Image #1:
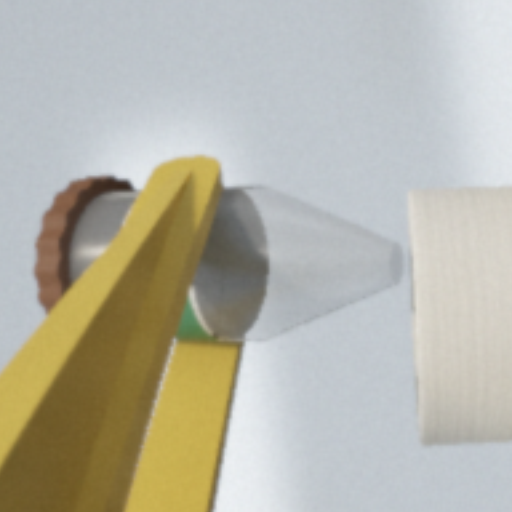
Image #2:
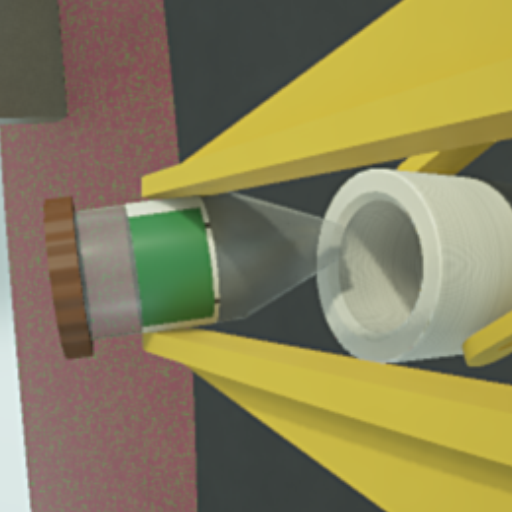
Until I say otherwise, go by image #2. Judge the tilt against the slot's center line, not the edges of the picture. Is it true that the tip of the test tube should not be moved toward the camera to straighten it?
Yes
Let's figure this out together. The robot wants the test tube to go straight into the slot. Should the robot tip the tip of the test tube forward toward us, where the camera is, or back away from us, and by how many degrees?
Back away from us, 19.0 degrees.
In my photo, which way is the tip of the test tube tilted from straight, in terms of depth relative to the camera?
Toward the camera
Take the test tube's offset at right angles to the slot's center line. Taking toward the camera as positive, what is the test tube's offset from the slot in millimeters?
-7.7 mm
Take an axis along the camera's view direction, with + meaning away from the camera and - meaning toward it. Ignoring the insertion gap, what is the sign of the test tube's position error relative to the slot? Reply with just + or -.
+
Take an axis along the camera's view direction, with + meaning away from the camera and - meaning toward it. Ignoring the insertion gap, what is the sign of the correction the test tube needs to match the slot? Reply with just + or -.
-
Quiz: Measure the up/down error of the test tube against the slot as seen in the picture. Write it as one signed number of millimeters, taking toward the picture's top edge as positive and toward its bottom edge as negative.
+5.8 mm
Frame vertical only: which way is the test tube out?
Toward the top
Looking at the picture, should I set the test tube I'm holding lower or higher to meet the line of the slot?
lower
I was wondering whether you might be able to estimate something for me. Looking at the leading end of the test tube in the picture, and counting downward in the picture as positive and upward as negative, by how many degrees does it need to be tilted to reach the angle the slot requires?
+8.1°
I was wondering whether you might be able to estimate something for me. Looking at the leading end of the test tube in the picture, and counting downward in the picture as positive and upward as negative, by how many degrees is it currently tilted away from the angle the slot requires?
-8.1°
